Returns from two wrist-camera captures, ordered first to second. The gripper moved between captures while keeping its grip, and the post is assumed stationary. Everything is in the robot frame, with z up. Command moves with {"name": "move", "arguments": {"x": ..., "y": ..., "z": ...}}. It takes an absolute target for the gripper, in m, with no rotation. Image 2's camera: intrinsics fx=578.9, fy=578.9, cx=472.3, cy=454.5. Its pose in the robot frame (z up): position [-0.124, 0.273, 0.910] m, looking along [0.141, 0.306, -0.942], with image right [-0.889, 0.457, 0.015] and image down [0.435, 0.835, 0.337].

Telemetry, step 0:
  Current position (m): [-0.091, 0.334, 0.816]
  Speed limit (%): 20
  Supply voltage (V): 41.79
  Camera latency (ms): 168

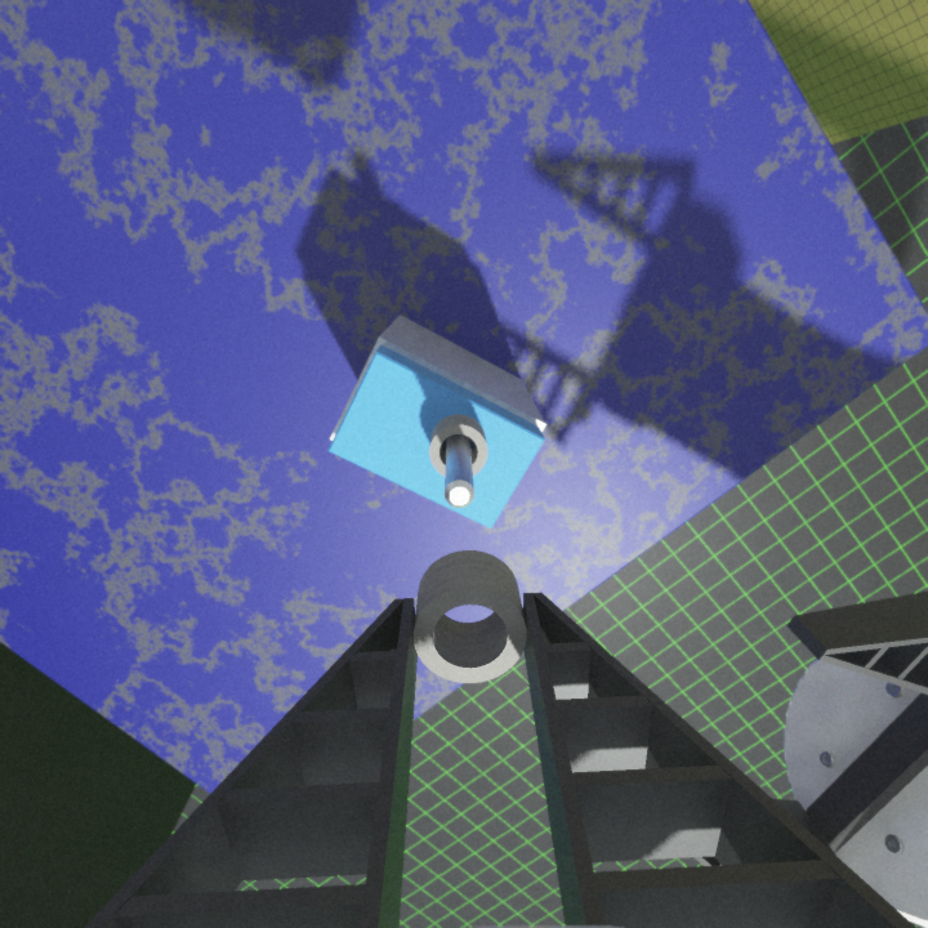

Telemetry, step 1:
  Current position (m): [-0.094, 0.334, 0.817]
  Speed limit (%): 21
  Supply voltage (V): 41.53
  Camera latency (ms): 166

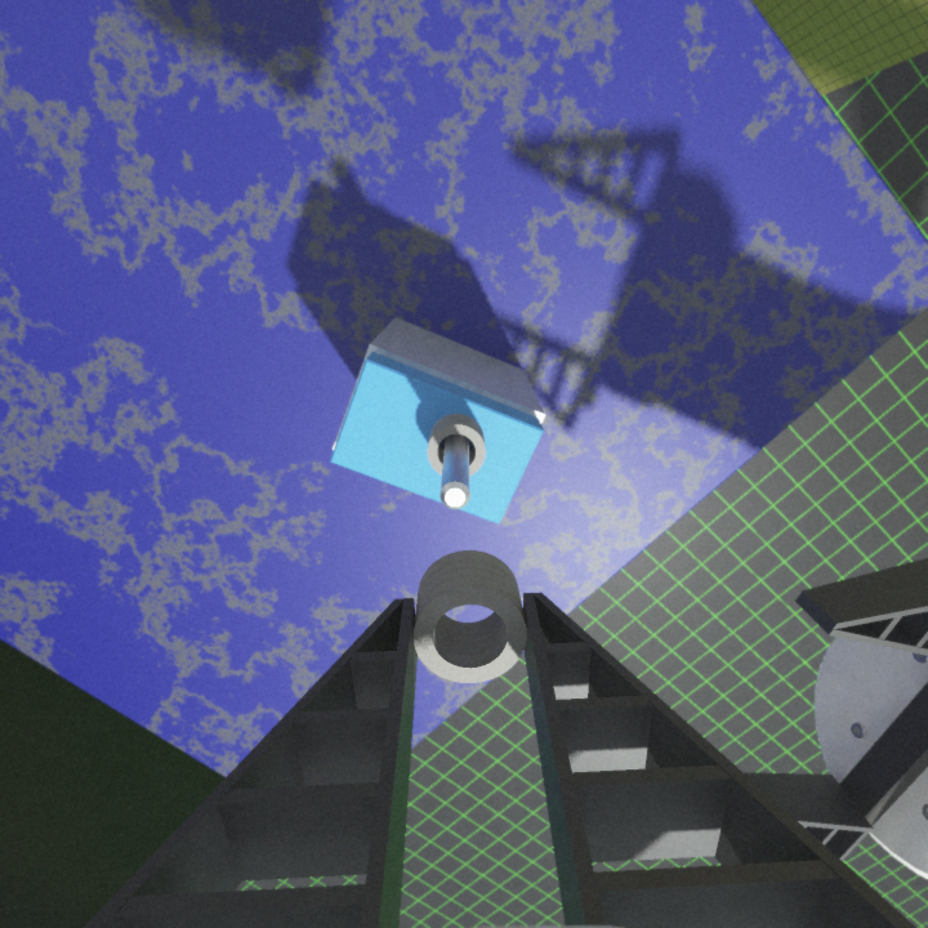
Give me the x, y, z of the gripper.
[-0.094, 0.334, 0.817]
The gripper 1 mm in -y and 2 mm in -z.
{"name": "move", "arguments": {"x": -0.094, "y": 0.333, "z": 0.815}}
